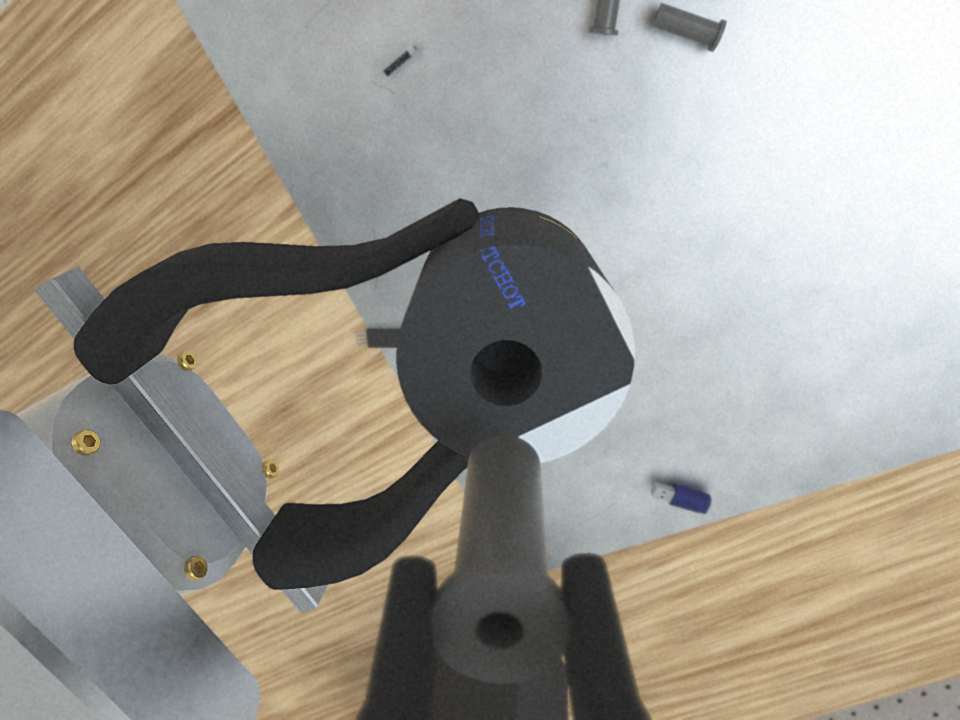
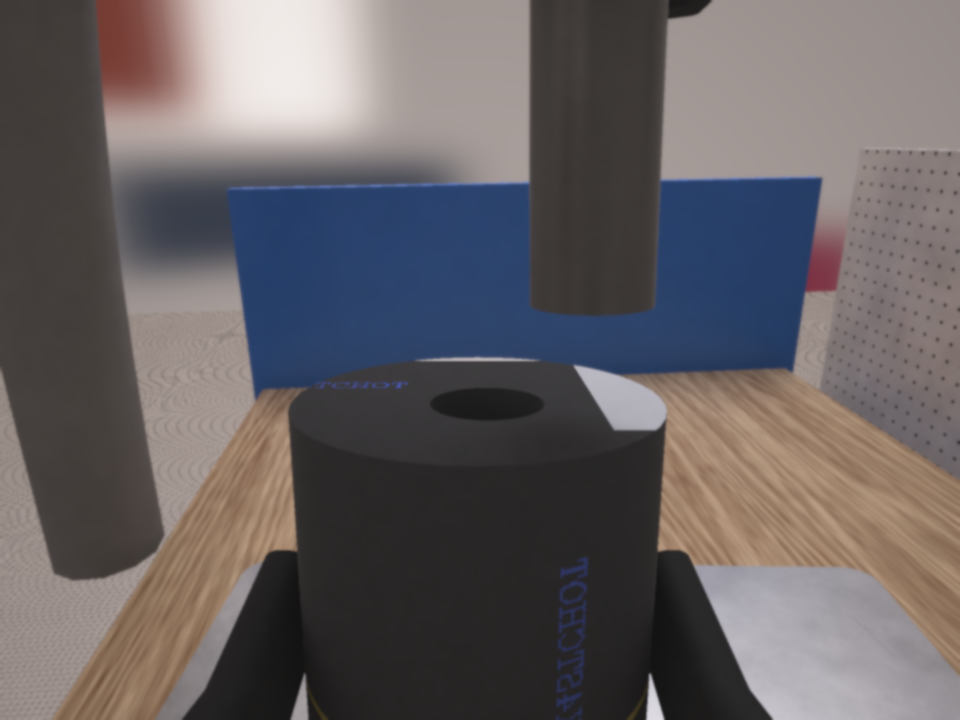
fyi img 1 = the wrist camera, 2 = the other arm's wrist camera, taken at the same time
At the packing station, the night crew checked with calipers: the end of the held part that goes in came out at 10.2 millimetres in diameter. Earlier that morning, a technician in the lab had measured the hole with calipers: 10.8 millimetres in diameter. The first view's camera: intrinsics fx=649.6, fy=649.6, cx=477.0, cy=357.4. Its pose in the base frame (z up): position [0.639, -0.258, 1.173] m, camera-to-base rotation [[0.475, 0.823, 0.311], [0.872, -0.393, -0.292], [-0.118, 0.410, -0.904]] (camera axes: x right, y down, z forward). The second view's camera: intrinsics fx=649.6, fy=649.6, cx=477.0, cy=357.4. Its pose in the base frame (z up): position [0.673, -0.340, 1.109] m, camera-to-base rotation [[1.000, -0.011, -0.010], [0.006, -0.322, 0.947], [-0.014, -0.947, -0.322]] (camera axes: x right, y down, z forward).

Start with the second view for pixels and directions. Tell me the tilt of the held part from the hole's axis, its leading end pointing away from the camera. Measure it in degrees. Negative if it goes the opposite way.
+2
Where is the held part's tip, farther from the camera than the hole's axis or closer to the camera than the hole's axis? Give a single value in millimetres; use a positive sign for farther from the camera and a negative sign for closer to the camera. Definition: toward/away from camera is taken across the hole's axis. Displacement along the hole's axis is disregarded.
-4.3
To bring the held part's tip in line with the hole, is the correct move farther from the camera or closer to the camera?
Farther
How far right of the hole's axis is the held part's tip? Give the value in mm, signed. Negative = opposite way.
+9.0
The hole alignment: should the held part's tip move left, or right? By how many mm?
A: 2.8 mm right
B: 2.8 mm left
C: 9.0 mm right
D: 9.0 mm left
D
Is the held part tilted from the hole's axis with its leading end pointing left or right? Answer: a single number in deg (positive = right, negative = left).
+1
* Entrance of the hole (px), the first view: (506, 373)
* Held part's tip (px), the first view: (504, 466)
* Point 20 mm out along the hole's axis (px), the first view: (510, 439)
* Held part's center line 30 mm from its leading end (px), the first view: (499, 628)
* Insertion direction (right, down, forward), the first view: [0.01, -0.38, 0.93]
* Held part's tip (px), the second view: (591, 304)
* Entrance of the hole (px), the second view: (487, 402)
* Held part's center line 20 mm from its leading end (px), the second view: (596, 42)
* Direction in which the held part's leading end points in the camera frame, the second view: [0.02, 0.97, 0.25]
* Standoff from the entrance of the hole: 10.0 mm
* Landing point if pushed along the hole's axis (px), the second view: (586, 419)
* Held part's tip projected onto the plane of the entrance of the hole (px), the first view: (502, 432)
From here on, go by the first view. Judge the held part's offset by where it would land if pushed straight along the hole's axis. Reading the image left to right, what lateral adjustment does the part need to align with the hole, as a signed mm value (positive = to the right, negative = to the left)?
+1.0 mm
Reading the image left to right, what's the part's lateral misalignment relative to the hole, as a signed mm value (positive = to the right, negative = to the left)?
-1.0 mm
